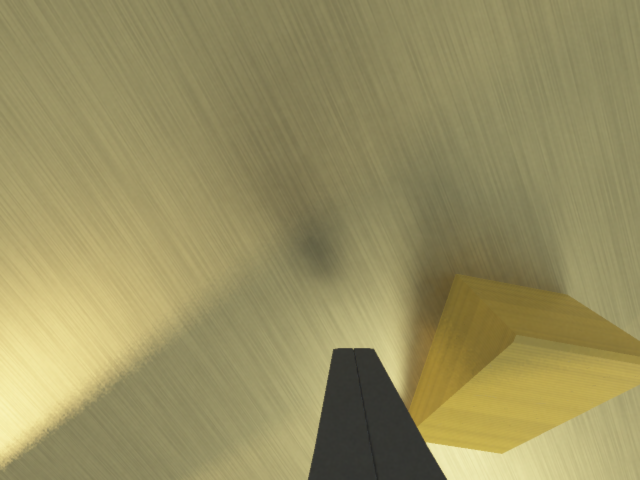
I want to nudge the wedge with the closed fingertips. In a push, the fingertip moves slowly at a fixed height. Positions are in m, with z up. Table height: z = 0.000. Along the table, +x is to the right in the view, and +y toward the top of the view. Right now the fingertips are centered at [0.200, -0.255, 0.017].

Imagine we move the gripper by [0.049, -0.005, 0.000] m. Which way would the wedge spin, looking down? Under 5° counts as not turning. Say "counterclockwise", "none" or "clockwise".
clockwise

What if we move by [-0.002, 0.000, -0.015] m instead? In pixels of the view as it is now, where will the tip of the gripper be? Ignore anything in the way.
[343, 324]

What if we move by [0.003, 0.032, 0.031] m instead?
[394, 304]
